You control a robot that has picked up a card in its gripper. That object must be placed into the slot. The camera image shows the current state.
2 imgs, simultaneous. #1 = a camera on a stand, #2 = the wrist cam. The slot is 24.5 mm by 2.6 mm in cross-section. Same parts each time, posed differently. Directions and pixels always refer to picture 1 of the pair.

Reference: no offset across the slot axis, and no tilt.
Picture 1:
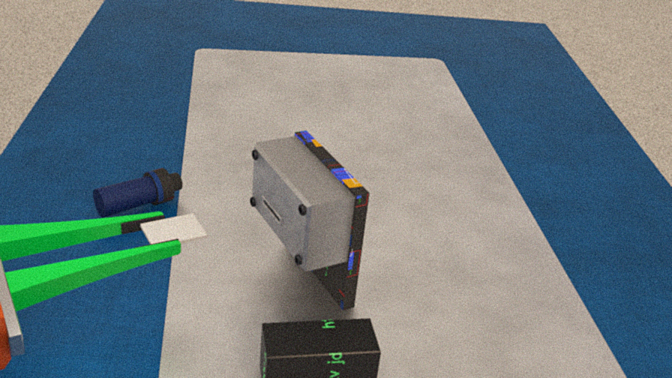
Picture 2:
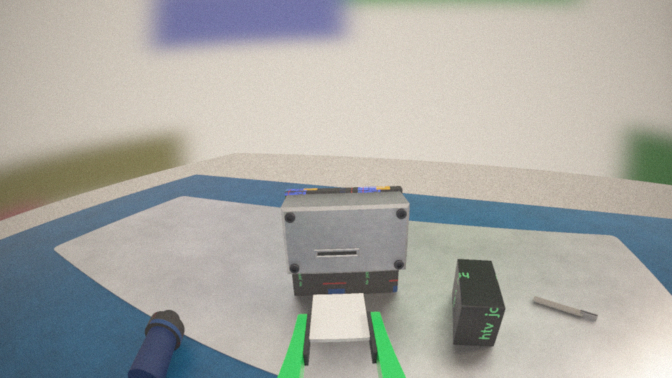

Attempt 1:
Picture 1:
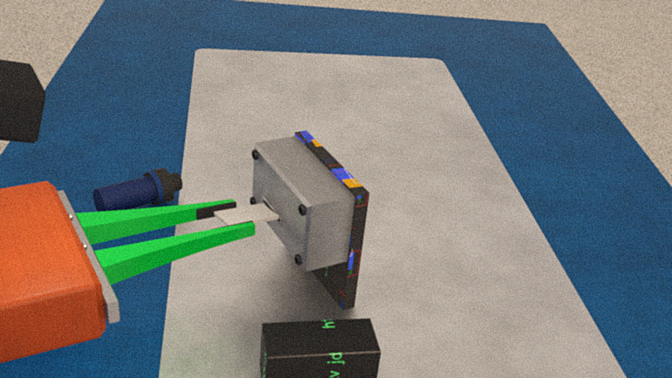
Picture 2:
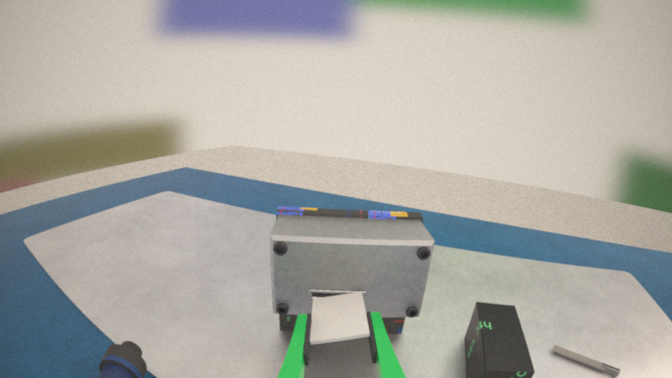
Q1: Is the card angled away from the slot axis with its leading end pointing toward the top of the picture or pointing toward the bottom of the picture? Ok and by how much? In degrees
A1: 1° down
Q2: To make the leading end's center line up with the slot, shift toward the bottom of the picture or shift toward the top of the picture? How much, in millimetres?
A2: 0.0 mm
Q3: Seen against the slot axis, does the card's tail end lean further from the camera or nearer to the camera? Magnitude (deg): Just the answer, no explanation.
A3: 2° nearer
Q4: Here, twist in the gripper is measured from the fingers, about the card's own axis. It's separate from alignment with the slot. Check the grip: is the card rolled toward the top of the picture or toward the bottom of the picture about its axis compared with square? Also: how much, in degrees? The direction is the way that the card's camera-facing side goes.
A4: 8° up
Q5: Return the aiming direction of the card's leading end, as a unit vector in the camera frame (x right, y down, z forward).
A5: [0.87, -0.15, 0.46]
